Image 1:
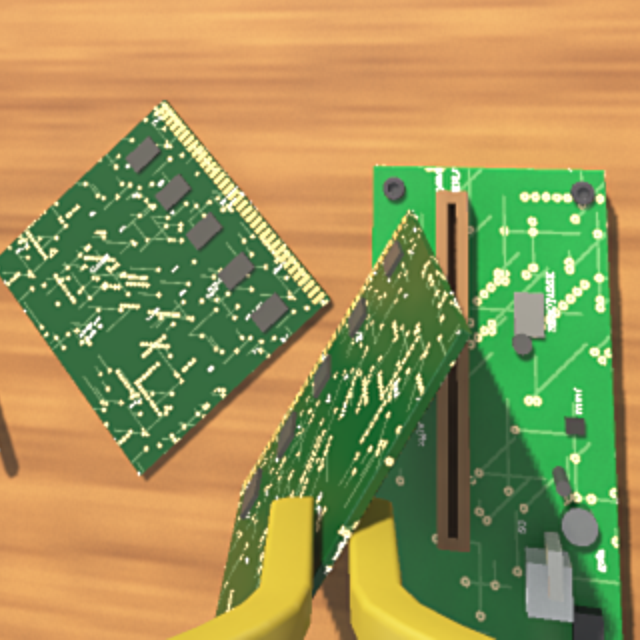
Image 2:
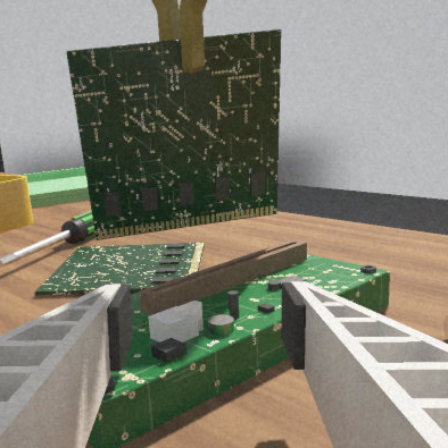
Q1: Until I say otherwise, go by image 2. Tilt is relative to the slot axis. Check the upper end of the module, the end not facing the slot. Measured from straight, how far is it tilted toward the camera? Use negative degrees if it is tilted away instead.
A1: 14°

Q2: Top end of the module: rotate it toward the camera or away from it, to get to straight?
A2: Away

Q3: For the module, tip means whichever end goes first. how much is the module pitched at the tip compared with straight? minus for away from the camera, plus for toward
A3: -14°

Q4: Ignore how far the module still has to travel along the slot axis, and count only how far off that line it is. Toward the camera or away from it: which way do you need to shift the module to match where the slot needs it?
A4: Toward

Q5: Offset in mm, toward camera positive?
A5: -23 mm

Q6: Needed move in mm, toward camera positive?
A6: 23 mm

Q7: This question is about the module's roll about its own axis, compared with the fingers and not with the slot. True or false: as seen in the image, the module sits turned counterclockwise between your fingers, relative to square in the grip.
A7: False

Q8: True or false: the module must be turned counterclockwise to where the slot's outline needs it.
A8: True

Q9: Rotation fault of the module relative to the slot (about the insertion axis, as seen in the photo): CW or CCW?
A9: CW

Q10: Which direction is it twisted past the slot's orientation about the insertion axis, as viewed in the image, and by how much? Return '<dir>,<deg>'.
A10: clockwise,31

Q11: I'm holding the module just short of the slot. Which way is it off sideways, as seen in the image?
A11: Left.
